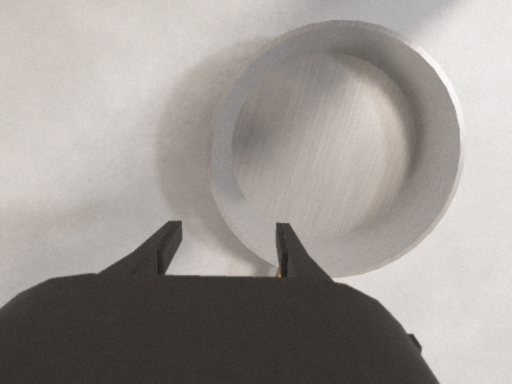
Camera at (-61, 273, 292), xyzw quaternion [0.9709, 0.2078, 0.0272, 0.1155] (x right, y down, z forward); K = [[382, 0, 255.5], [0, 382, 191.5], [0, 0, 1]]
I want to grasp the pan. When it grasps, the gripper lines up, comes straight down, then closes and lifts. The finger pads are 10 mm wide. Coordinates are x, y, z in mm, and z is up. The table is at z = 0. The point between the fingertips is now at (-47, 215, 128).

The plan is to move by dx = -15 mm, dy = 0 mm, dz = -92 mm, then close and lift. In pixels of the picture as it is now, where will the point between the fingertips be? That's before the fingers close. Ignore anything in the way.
(217, 176)

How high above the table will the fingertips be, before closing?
36 mm

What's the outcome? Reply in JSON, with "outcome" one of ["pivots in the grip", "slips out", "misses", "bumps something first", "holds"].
{"outcome": "pivots in the grip"}

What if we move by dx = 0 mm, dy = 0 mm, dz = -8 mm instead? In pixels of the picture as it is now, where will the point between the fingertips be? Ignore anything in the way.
(230, 225)

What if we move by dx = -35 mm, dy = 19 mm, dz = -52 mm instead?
(190, 147)

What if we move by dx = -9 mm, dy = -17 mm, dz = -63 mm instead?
(210, 214)

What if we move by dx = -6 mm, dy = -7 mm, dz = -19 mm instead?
(215, 225)

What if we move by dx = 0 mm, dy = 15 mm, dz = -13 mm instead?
(243, 194)

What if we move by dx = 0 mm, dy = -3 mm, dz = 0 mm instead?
(226, 237)

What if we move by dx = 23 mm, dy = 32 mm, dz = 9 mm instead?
(307, 192)

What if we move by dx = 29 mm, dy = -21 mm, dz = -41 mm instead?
(265, 257)
